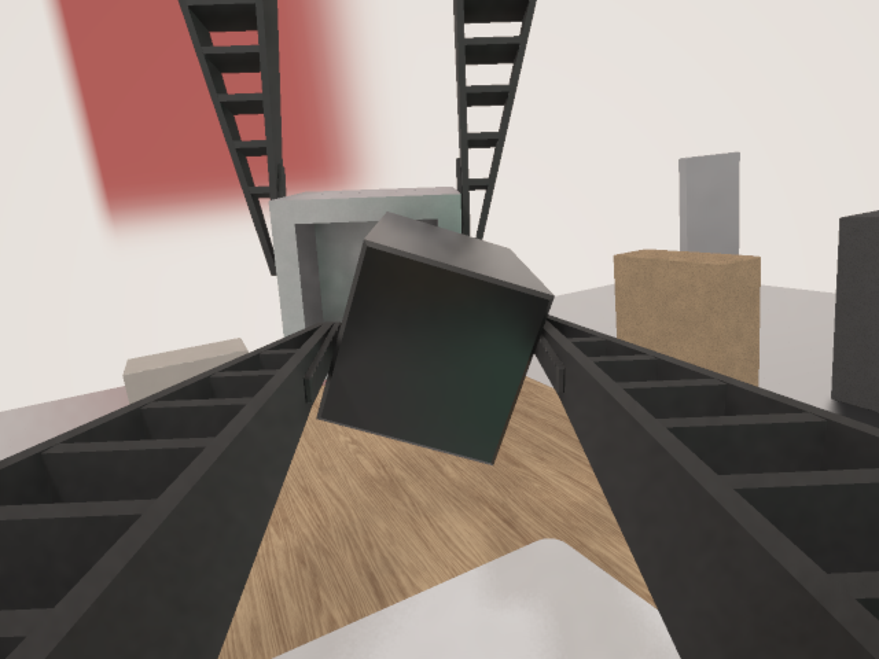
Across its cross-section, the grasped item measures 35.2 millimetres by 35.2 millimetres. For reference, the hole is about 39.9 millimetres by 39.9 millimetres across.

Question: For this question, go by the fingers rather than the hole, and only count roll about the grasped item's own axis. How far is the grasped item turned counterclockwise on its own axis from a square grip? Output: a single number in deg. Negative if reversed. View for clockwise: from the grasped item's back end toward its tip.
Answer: -19
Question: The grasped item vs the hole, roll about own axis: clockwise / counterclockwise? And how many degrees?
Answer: clockwise, 19°
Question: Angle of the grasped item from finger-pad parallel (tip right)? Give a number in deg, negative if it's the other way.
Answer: 0
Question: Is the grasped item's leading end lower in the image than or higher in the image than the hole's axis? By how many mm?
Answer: higher, 1 mm
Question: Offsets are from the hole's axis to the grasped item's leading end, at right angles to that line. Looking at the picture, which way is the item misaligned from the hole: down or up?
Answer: Up
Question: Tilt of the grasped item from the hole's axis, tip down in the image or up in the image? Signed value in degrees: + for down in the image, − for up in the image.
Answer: 0
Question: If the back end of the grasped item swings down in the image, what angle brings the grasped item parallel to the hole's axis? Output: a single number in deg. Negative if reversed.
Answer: 0
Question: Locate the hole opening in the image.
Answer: [371, 291]
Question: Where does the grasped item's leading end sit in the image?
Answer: [430, 289]
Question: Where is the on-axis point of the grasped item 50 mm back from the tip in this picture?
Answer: [431, 341]
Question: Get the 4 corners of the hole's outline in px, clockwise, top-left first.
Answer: [294, 224], [437, 218], [442, 354], [308, 359]
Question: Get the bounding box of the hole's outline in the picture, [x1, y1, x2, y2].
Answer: [294, 218, 442, 359]
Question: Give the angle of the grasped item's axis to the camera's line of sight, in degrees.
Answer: 12°
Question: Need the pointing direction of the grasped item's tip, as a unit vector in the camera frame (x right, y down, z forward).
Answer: [-0.02, -0.27, 0.96]
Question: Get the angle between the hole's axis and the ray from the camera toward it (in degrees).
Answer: 13°
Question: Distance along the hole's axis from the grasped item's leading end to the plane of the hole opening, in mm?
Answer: Hard to tell from nearly end-on: probably 0 to 14 mm. A look from the side would settle it.
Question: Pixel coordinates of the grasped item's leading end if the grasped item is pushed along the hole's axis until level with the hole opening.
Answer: [430, 287]
